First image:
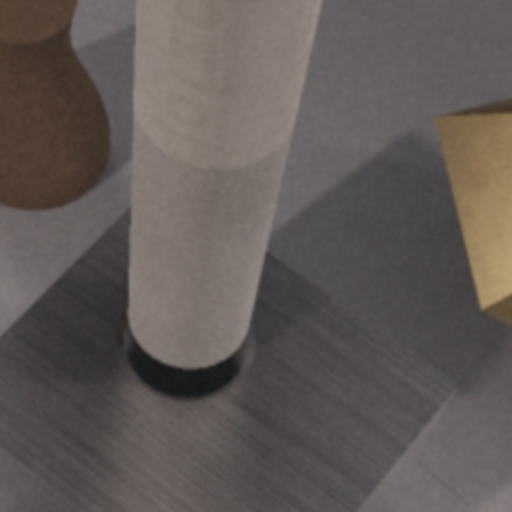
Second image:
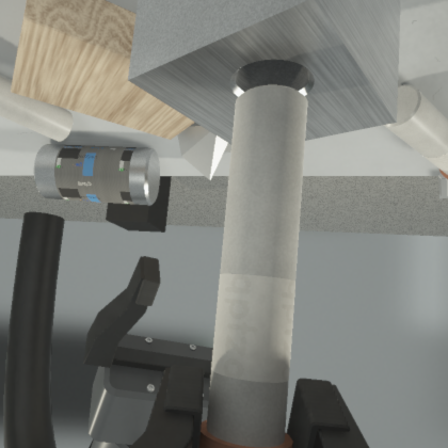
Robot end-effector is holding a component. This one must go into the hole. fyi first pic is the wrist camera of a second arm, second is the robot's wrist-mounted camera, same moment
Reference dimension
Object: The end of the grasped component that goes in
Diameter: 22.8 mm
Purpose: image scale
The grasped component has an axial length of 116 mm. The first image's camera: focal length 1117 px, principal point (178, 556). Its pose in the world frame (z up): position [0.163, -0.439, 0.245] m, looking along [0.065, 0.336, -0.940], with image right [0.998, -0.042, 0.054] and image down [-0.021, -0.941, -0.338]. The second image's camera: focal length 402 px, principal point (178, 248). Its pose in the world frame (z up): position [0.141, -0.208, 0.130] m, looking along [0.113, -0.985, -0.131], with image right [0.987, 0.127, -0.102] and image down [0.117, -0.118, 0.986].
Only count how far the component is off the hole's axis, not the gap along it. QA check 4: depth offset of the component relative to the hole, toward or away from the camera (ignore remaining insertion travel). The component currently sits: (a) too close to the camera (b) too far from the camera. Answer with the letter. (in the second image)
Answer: a
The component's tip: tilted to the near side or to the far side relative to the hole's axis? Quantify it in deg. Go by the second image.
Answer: near side, 0.9°
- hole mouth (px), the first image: (186, 338)
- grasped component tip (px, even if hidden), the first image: (188, 316)
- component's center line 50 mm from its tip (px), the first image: (211, 136)
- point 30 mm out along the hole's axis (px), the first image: (197, 245)
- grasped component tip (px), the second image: (271, 101)
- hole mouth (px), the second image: (271, 84)
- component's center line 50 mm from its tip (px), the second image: (258, 254)
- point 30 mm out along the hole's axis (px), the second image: (264, 172)
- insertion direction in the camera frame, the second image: [0.10, -0.99, 0.13]
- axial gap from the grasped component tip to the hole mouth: 6.5 mm
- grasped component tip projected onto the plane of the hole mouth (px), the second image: (272, 82)
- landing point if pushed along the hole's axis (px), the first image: (186, 334)
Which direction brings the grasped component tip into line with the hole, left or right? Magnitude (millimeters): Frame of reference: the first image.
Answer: 0.0 mm
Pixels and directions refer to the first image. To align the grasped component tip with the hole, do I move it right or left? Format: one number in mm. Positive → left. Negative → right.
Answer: 0.0
